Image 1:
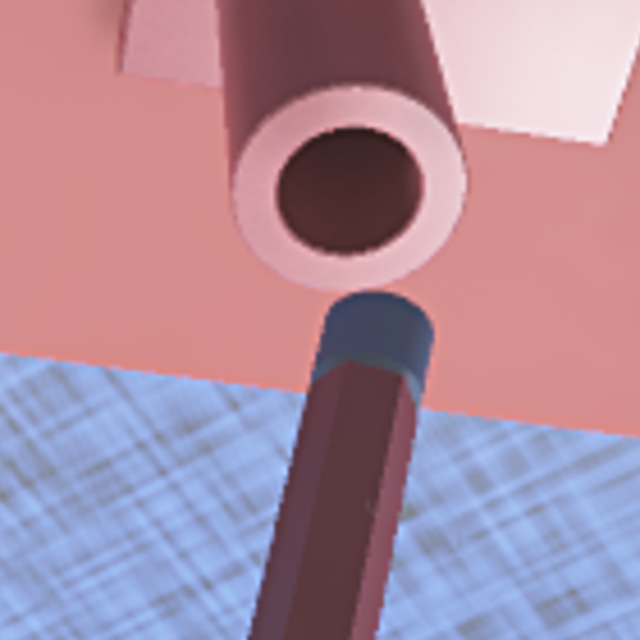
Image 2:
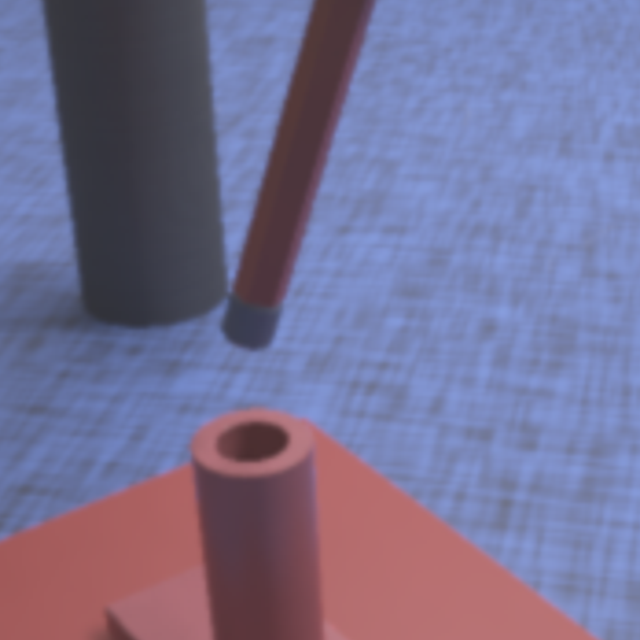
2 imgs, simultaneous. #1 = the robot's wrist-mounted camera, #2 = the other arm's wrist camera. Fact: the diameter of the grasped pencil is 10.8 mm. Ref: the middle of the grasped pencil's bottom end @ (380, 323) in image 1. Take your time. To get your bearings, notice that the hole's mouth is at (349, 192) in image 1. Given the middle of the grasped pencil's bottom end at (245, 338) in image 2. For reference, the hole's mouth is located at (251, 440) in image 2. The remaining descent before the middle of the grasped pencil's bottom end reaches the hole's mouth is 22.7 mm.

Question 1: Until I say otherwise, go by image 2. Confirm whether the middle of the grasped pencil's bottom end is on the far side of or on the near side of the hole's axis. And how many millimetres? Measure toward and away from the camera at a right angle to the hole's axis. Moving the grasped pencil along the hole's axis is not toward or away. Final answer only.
far side, 2.0 mm
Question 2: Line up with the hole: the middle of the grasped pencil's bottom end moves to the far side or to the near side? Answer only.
near side
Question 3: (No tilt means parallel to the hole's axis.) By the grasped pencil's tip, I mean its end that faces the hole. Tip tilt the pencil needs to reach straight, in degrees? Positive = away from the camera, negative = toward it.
-3°
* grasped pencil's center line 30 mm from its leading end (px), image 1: (329, 560)
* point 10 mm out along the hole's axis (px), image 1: (357, 241)
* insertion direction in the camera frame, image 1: [0.00, -0.61, 0.79]
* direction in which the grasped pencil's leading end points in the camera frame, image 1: [0.23, -0.74, 0.63]
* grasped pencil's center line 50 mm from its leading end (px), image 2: (312, 108)
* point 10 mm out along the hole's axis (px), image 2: (248, 398)
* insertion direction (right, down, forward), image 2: [0.04, 0.78, 0.62]
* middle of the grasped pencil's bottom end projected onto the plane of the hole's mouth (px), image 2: (253, 435)
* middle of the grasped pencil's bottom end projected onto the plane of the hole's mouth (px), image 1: (359, 206)
